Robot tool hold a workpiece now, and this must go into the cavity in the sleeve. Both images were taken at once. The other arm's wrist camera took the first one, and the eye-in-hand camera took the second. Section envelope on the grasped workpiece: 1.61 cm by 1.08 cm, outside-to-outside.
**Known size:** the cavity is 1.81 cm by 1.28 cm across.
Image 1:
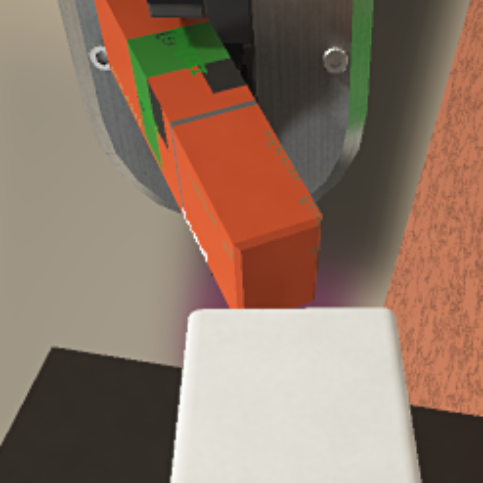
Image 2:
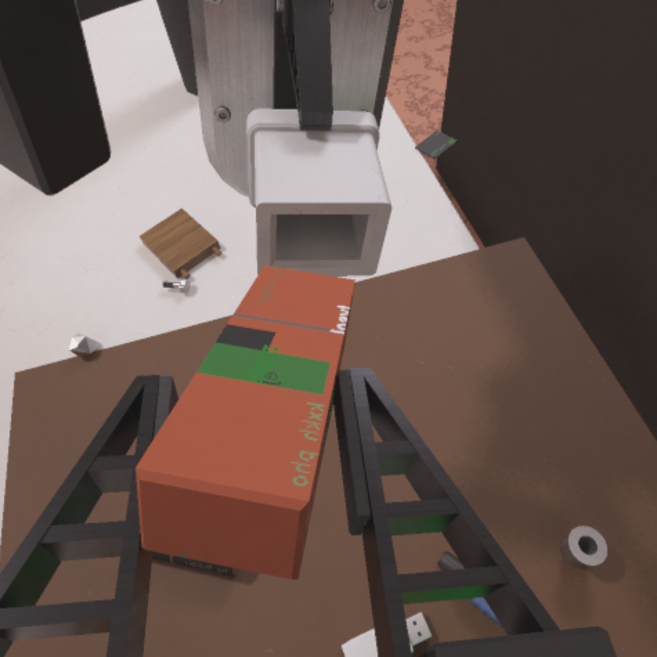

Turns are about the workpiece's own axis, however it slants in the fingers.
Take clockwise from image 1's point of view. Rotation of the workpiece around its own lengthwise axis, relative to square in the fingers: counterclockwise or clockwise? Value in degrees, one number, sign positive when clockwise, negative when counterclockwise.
-3.9
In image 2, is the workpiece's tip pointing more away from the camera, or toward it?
away
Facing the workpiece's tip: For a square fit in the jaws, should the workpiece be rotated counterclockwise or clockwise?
clockwise
